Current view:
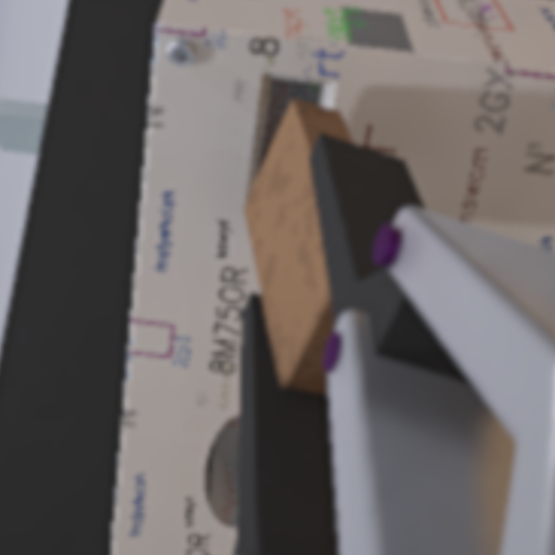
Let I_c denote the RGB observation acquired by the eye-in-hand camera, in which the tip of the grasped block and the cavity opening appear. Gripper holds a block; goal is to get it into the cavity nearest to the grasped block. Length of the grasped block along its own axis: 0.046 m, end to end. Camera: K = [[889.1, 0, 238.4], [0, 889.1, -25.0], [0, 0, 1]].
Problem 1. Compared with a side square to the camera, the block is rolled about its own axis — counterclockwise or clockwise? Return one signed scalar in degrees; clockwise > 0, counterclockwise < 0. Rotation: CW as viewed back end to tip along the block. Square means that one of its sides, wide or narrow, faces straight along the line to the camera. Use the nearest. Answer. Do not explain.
+36

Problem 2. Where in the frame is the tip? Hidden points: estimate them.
(290, 159)

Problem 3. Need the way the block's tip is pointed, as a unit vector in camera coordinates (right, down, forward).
[-0.13, -0.40, 0.91]

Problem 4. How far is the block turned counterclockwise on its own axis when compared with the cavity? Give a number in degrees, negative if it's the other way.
-14

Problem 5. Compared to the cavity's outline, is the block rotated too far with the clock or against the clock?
with

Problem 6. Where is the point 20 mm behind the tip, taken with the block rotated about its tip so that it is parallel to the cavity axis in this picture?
(291, 217)

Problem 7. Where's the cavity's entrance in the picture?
(289, 146)

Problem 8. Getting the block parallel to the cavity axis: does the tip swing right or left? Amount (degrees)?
10° right

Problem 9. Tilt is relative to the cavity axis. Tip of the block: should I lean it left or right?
Right.

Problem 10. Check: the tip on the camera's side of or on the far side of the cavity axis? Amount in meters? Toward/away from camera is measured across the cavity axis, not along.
0.0002 m to the far side

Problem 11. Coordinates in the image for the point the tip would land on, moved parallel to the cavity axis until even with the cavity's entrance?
(290, 147)

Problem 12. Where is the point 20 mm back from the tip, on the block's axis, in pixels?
(310, 223)

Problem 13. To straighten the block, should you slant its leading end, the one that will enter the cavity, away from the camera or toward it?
away

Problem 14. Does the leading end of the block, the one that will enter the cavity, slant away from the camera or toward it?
toward
